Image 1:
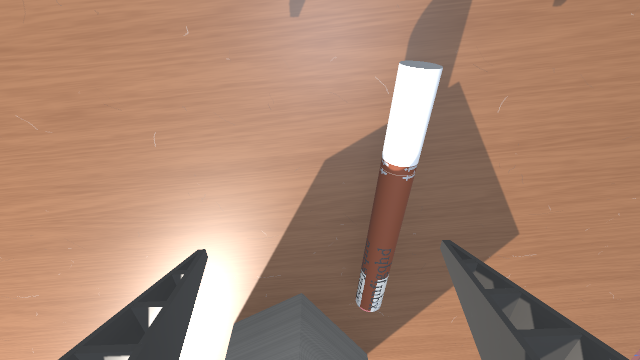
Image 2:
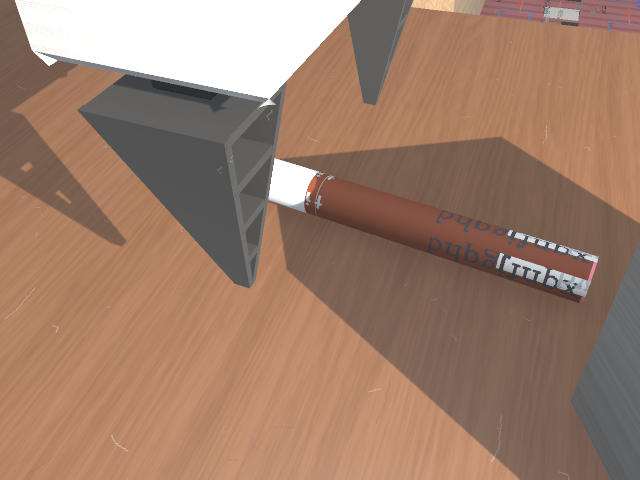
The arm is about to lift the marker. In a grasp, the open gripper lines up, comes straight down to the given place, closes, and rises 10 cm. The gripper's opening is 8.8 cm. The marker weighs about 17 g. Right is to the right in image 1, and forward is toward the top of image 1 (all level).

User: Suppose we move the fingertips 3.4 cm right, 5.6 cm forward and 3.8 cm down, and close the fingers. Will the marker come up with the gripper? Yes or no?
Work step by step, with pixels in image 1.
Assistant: Open fingertips: [297, 74] and [523, 65]
Their height above the table: 0.7 cm
Way in: clear.
The fingers overlap it by 1.0 cm from their tips.
Width at the pads: 1.6 cm
Once gripped, the pads press on it head-on.
Weight: about 17 g
Center of mass: [388, 210], 6.8 cm horizontally from the middle of where it's gripped
The pads can hold that.
Answer: Yes
